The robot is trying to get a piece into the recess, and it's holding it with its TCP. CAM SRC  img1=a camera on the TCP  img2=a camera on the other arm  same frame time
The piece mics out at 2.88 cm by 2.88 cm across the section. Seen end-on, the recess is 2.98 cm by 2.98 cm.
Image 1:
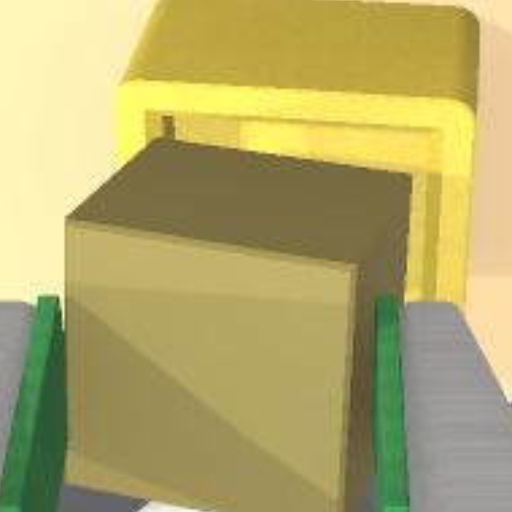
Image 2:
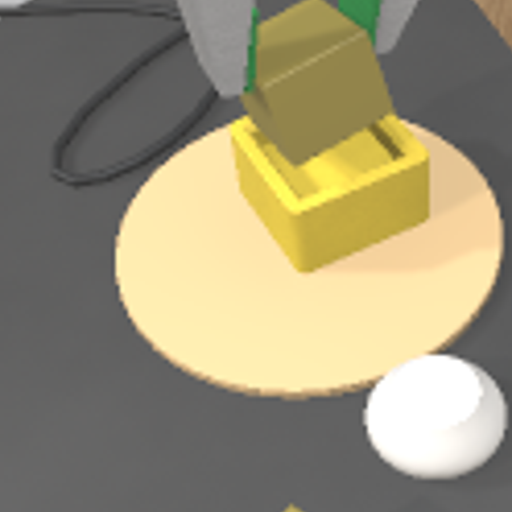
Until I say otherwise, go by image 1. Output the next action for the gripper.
Tilt the piece's tail end 11 deg to the right and 10 deg further from the camera, pivoting on its leading end. Shift the piece 0.9 mm to the right. Then slide it straight in.
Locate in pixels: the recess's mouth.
(292, 243)
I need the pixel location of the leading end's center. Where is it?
(277, 275)
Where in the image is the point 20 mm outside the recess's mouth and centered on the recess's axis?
(268, 356)
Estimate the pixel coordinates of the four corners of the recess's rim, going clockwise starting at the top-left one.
(159, 123), (428, 140), (418, 355), (169, 336)
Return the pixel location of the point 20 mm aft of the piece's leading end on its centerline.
(218, 359)
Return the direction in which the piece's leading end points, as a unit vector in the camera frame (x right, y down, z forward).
[0.27, -0.26, 0.93]
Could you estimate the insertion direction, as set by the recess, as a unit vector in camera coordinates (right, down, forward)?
[0.11, -0.46, 0.88]
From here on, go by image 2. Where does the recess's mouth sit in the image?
(327, 138)
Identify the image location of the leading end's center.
(321, 117)
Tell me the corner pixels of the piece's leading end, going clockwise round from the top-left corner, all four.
(253, 122), (343, 72), (392, 113), (296, 167)
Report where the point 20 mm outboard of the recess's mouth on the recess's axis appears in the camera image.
(321, 78)
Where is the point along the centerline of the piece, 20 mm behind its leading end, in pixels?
(296, 54)
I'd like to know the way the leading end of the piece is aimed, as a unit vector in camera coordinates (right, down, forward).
[0.27, 0.71, 0.65]
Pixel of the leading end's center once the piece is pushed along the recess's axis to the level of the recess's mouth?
(323, 138)
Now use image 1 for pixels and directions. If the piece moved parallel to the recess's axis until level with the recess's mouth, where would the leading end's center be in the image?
(286, 238)
